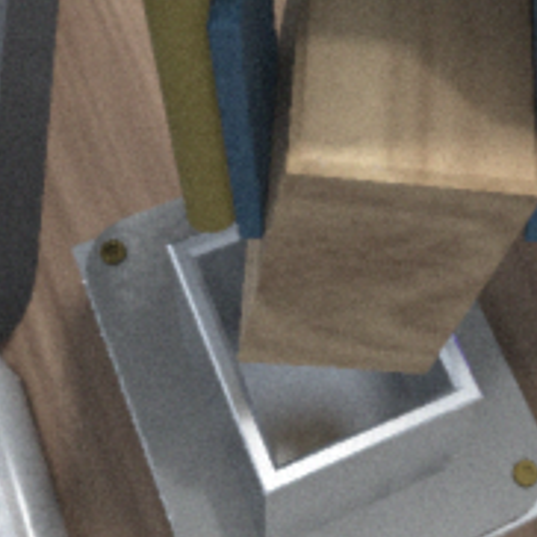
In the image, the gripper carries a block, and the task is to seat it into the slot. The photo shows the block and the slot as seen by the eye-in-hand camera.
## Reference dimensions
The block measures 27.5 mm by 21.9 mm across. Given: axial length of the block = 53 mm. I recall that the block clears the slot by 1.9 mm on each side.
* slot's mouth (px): (323, 319)
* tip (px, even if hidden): (337, 259)
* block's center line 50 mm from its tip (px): (415, 55)
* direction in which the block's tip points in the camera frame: [-0.22, 0.50, 0.84]
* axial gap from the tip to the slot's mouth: 25.1 mm
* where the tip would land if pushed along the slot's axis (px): (328, 324)
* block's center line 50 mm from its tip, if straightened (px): (364, 59)
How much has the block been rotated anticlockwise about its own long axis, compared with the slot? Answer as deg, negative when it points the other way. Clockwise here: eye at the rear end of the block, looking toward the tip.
-26
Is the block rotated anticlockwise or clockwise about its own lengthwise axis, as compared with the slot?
clockwise
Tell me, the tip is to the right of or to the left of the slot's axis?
right
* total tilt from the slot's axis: 5°
